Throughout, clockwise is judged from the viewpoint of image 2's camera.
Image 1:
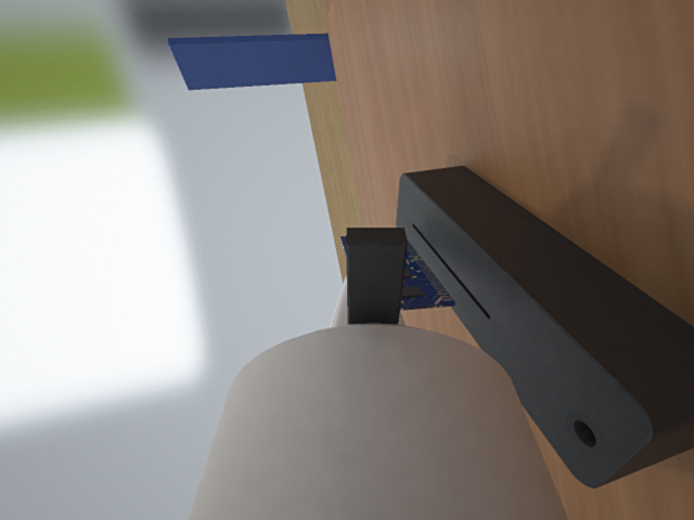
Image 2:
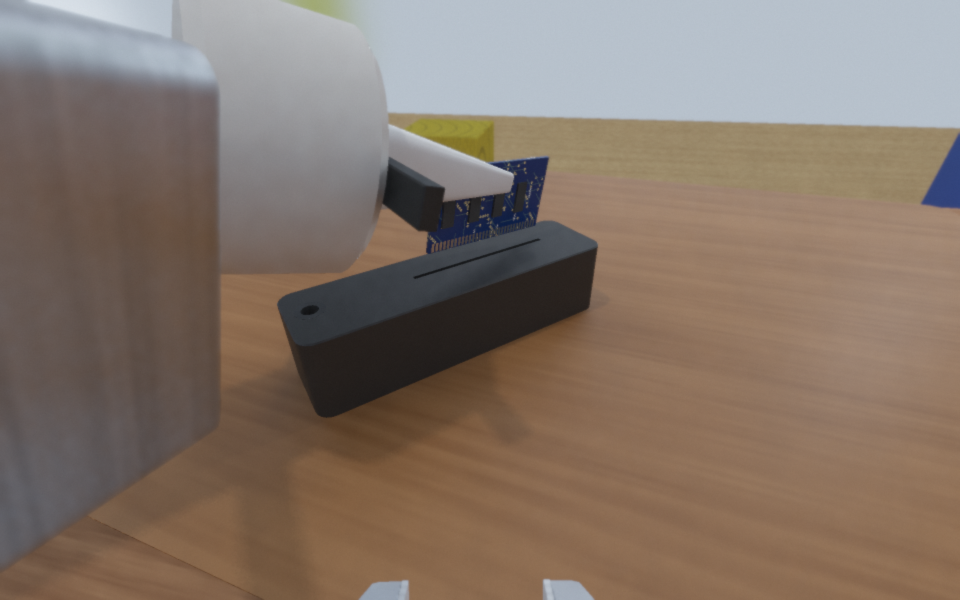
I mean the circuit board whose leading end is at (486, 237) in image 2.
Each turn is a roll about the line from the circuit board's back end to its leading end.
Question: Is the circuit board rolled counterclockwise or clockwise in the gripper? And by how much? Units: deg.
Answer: counterclockwise, 12°

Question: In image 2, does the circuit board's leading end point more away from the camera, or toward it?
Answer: away

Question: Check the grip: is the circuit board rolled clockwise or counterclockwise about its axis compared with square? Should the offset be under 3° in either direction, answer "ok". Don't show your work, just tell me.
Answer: counterclockwise
